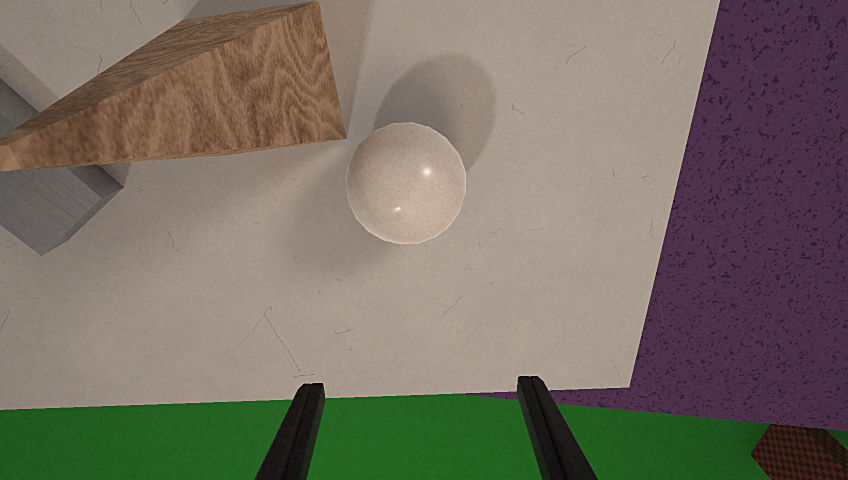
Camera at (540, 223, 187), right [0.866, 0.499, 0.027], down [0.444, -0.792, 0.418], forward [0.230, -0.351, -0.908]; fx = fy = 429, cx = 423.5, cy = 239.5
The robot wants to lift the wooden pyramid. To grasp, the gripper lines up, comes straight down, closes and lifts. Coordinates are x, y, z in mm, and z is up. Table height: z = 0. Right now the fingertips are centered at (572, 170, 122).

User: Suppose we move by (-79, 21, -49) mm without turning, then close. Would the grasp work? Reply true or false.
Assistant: true

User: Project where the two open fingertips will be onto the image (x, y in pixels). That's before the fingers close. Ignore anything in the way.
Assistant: (98, 65) and (256, 62)
